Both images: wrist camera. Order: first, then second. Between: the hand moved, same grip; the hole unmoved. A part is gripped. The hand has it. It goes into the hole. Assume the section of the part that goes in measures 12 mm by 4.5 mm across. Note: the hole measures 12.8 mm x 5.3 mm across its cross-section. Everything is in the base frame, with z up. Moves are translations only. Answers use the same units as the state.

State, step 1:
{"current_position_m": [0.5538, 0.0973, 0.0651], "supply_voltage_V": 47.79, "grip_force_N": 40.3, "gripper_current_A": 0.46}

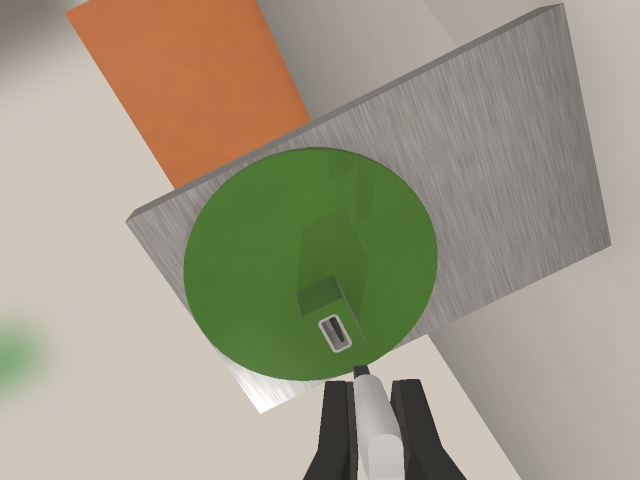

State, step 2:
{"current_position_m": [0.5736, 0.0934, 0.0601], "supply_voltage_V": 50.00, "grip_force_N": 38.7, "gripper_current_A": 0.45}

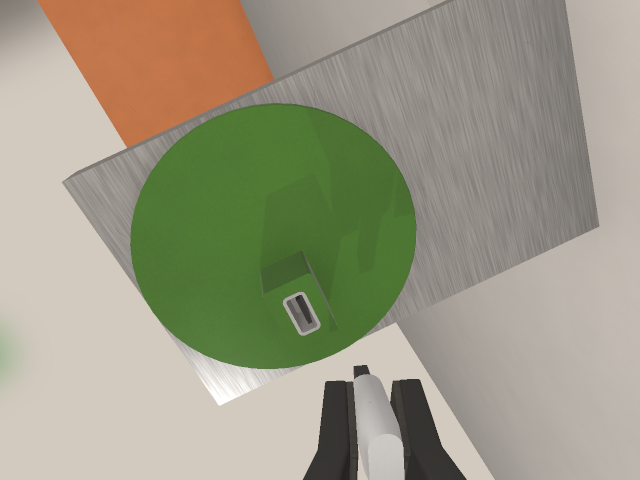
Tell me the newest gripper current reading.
0.45 A
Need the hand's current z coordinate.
0.0601 m
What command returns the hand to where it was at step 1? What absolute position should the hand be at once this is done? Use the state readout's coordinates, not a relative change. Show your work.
Now at [0.5736, 0.0934, 0.0601]
Move by [-0.0198, 0.0039, 0.0050]
x: 0.5736 - 0.0198 = 0.5538
y: 0.0934 + 0.0039 = 0.0973
z: 0.0601 + 0.0050 = 0.0651
So: [0.5538, 0.0973, 0.0651]
